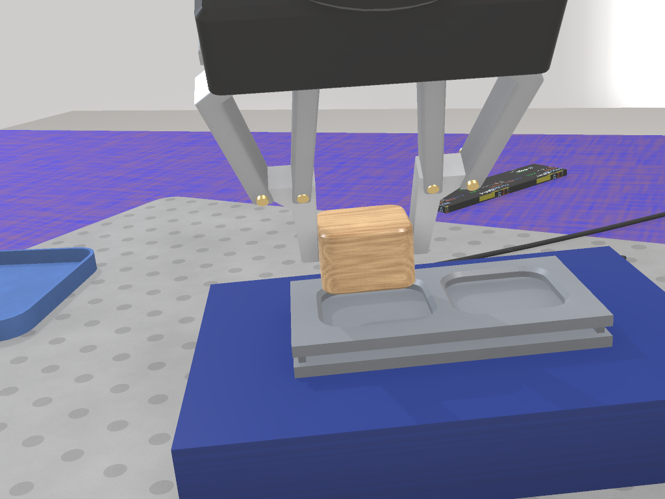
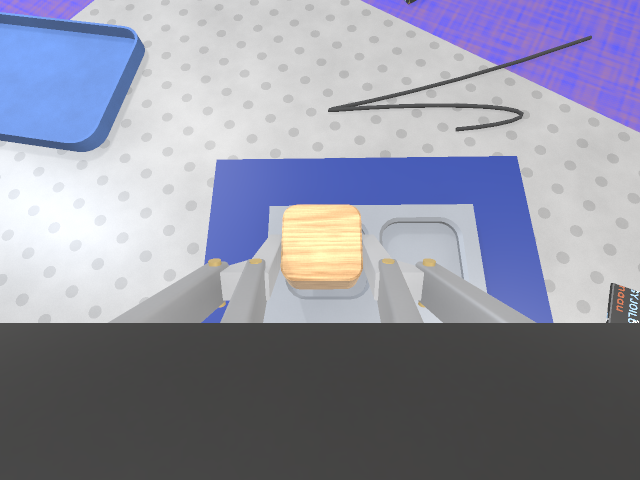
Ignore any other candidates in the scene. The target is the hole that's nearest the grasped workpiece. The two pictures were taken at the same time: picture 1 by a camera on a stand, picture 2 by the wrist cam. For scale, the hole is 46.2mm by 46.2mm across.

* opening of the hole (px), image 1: [374, 300]
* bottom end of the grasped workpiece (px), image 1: [366, 275]
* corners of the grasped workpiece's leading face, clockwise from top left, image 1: [321, 265], [402, 258], [415, 287], [325, 295]
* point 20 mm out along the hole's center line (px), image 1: [371, 257]
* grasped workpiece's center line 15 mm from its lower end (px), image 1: [364, 242]
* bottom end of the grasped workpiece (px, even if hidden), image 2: [322, 254]
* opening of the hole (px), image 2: [328, 257]
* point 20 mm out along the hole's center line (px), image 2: [327, 247]
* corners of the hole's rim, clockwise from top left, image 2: [290, 221], [365, 220], [368, 295], [288, 296]
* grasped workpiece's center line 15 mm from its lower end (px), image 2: [322, 247]
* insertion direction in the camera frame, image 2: [0.02, 0.30, 0.95]
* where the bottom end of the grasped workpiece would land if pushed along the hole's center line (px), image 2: [322, 260]
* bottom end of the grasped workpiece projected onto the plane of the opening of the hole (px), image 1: [368, 303]
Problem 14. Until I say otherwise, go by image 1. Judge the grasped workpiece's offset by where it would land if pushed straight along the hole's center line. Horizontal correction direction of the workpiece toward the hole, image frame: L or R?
R
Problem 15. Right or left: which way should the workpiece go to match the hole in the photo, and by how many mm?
Right, 2.9 mm
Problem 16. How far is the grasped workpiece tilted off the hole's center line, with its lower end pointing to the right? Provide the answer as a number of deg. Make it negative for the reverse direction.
0
